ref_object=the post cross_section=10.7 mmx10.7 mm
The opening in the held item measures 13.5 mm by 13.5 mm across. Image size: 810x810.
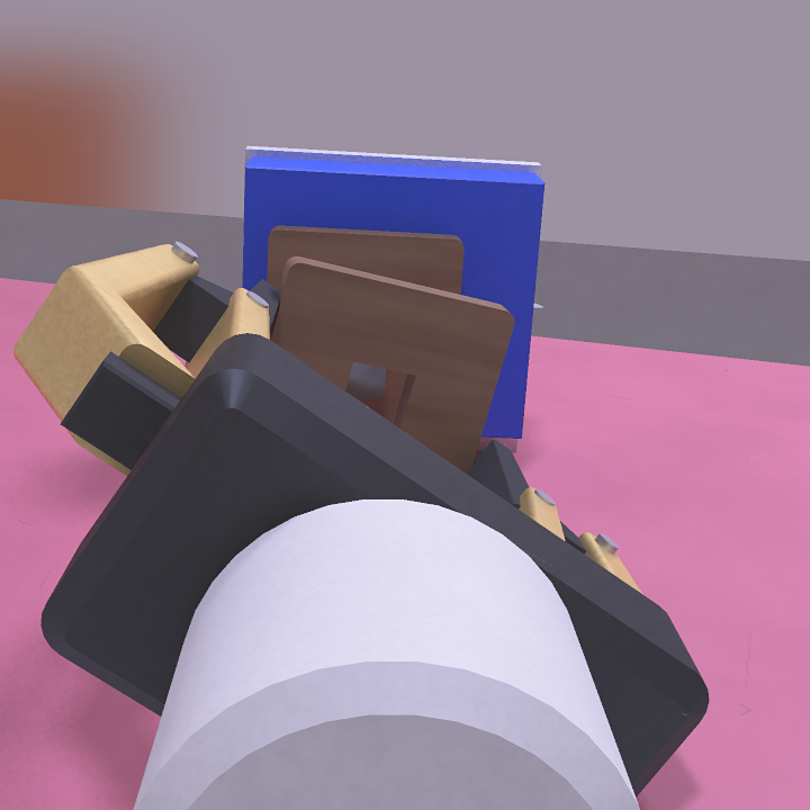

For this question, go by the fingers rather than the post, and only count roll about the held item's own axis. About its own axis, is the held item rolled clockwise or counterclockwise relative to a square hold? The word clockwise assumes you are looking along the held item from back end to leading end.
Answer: Counterclockwise

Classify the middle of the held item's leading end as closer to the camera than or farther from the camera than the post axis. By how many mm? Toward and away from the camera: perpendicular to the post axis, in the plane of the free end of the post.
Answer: 0 mm

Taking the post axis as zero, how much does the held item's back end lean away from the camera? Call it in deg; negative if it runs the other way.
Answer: +1

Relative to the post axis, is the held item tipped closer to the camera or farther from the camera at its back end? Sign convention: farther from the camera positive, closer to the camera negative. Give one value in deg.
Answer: +1

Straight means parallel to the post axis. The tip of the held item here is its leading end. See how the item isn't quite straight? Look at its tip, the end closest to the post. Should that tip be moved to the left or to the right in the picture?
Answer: Right

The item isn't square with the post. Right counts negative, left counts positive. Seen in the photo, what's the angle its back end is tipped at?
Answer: -9°

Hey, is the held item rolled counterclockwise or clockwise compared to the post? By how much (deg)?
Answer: 12° clockwise

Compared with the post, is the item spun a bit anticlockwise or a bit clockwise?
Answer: clockwise
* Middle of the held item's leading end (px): (370,389)
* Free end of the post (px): (361,374)
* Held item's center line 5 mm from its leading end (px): (374,396)
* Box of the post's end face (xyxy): [336, 350, 387, 399]
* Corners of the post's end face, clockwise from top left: (338,350), (387,352), (384,399), (336,396)
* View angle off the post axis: 16°
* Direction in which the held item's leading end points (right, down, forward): [-0.19, -0.30, 0.94]
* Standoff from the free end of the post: 12 mm
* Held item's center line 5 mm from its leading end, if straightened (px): (370,396)
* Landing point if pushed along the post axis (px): (370,373)
